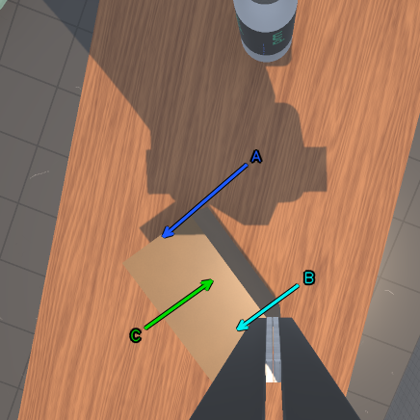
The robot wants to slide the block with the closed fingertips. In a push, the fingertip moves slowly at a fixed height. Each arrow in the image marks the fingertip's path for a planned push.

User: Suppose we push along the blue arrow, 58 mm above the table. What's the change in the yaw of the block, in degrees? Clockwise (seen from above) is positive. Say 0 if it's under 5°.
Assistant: -21
